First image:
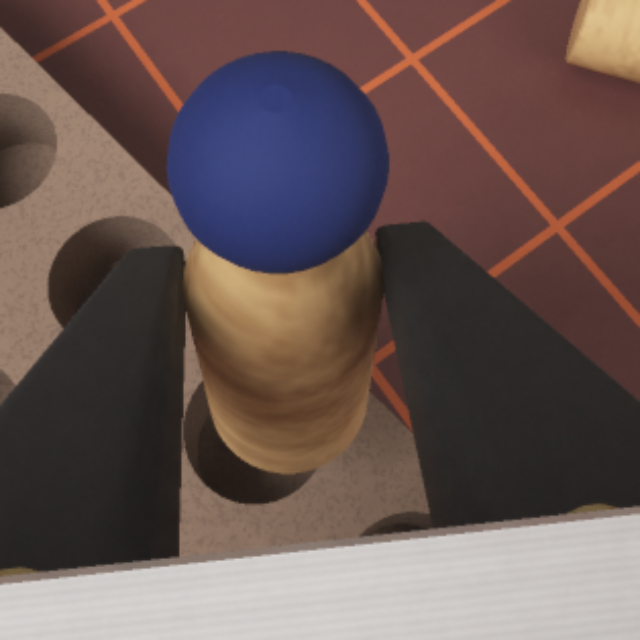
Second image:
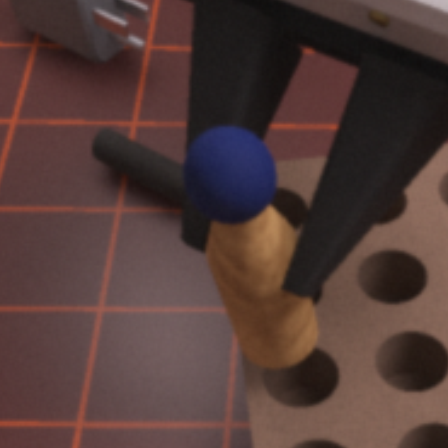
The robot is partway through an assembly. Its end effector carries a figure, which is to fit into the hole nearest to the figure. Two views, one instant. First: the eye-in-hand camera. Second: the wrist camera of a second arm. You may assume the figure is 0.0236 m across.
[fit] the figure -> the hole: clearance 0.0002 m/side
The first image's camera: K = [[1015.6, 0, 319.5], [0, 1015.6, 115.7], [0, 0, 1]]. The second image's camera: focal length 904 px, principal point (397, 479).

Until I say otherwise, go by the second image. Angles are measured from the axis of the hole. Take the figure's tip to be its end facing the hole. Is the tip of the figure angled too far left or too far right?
Too far right
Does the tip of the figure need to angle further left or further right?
Further left
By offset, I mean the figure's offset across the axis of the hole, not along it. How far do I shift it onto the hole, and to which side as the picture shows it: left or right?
5.5 mm to the right
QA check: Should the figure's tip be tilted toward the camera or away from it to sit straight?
The tip should be tilted 6° toward the camera.
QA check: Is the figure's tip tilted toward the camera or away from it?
The tip is tilted 6° away from the camera.
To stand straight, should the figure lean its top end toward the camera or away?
away
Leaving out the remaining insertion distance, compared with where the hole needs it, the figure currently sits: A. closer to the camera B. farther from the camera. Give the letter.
B
